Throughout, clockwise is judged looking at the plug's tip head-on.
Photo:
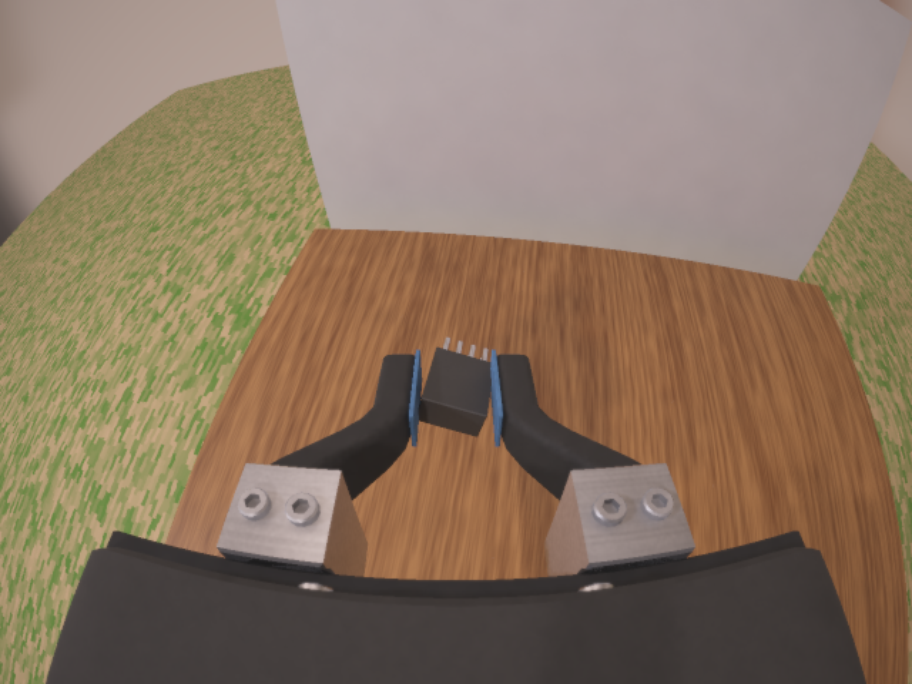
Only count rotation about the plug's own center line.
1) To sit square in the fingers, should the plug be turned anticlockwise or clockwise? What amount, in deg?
14° clockwise
